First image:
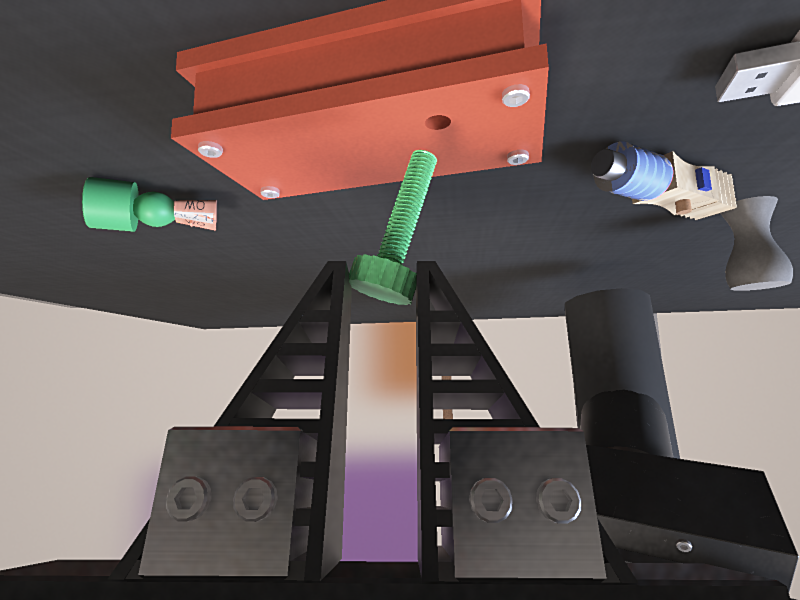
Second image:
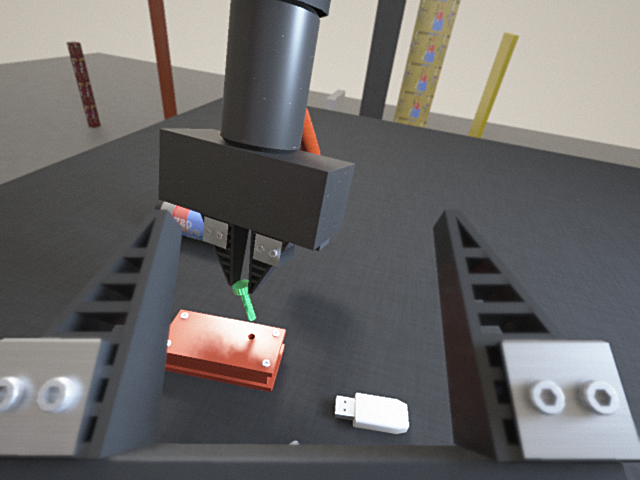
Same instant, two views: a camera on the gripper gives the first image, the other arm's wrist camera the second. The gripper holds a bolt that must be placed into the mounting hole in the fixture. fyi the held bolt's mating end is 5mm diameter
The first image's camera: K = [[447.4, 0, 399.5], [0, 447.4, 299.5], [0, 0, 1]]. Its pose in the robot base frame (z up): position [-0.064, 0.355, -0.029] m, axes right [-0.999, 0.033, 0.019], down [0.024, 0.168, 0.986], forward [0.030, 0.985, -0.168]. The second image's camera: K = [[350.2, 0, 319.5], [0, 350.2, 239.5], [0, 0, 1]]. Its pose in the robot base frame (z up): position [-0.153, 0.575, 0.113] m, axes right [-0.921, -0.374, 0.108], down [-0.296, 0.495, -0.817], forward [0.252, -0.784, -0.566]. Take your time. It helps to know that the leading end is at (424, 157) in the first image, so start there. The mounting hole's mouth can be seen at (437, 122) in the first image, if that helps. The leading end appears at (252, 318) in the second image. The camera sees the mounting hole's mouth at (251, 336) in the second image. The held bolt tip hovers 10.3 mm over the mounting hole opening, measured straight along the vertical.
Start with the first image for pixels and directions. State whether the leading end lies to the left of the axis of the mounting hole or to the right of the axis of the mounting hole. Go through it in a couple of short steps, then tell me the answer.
Leading end at (424, 157), mounting hole at (437, 122)
Gap along the axis ≈ 10.3 mm
Pushed straight in, it lands at (423, 106)
Its miss has a component of 14.0 px to the left
Scale that way ≈ 5.09 px/mm
Offset = 14.0 / 5.09 = 2.8 mm
So: left
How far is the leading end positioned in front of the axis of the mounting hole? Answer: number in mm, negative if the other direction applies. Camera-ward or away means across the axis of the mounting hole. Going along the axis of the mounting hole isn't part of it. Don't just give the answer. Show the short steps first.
The first image: leading end at (424, 157), mounting hole at (437, 122)
The second image: leading end at (252, 318), mounting hole at (251, 336)
Let g be the gap along the axis, d the offset away from the first image's camera, and s the offset to the right in the first image
s ≈ -2.8 mm
In the first image it looks 5.8 mm out along the axis: 0.86 g + 0.52 d + 0.01 s = 5.8
In the second image it looks 11.6 mm out along the axis: 0.64 g - 0.68 d - 0.37 s = 11.6
Solving: g = 10.3 mm, d = -5.8 mm
So: +5.8
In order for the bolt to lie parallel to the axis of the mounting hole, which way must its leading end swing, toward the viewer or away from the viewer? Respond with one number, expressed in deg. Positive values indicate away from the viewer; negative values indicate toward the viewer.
-4
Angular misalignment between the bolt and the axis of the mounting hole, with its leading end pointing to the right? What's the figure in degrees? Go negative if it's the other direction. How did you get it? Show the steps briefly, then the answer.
Leading end at (424, 157)
20 mm back along its center line: (391, 254)
If it were straight, that would be at (427, 260)
The difference has a component of 35.3 px to the left
At about 5.59 px/mm, that's 35.3 / 5.59 = 6.3 mm
Its tail end leans asin(6.3 / 20) = 18° that way, so its leading end points to the right
So: +18
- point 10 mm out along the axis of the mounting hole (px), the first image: (439, 168)
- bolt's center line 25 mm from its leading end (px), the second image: (242, 287)
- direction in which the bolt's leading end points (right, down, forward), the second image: [0.17, 0.89, 0.41]
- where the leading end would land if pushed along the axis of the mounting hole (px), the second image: (252, 328)
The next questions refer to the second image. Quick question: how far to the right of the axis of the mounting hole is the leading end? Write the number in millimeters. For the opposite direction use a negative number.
+0.3
